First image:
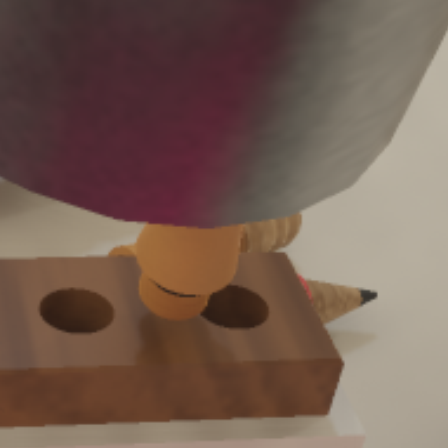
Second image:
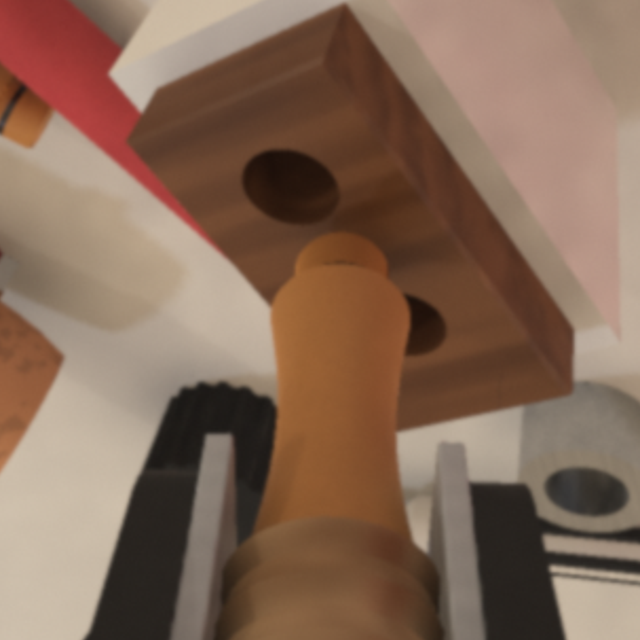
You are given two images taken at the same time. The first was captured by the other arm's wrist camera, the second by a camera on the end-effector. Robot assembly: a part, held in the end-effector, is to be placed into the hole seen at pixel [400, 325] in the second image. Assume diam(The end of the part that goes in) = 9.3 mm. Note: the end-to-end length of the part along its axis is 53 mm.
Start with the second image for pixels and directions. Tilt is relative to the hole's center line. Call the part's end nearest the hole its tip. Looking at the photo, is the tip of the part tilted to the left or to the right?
To the left.
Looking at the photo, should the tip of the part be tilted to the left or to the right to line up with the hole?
To the right.
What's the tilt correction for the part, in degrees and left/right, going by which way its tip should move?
9.1° right
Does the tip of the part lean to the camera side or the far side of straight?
It leans to the far side, by 10.7°.
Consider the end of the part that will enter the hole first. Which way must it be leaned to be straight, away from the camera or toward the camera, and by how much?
Toward the camera, 10.7°
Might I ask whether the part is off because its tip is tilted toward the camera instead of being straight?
No
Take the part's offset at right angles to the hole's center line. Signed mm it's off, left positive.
7.3 mm
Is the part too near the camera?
Yes
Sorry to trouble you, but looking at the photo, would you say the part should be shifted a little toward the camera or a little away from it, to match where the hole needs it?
away
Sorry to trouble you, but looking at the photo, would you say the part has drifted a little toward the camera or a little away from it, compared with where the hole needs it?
toward
